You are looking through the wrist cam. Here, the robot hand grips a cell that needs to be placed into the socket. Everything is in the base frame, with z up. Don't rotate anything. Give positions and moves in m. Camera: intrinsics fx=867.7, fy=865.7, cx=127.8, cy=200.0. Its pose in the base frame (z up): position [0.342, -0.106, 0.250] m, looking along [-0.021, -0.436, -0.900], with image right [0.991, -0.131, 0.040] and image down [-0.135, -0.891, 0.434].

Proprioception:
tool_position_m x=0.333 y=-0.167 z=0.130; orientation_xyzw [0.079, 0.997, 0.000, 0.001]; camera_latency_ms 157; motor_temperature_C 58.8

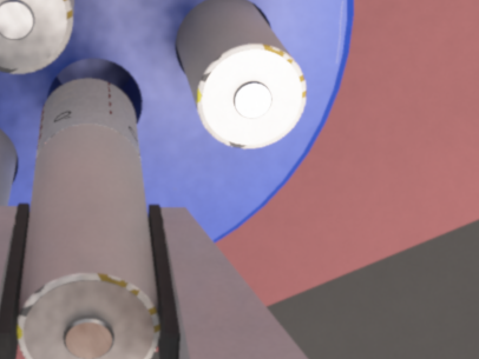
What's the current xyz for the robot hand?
x=0.333 y=-0.167 z=0.130

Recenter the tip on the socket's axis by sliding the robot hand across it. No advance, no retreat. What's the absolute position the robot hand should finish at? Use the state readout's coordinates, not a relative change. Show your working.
Now at x=0.333 y=-0.167 z=0.130
Move by x=0.001 y=-0.001 z=0.000
x: 0.333 + 0.001 = 0.334
y: -0.167 - 0.001 = -0.168
z: 0.130 + 0.000 = 0.130
Answer: x=0.334 y=-0.168 z=0.130
